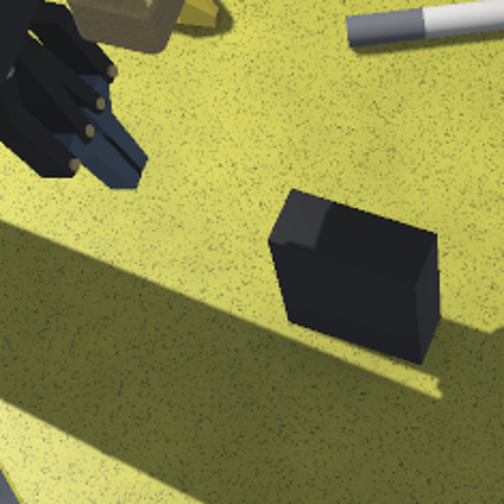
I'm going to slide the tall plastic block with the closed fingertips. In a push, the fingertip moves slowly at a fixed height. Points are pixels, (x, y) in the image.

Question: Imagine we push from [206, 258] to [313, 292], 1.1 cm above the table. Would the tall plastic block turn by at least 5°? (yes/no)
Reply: no
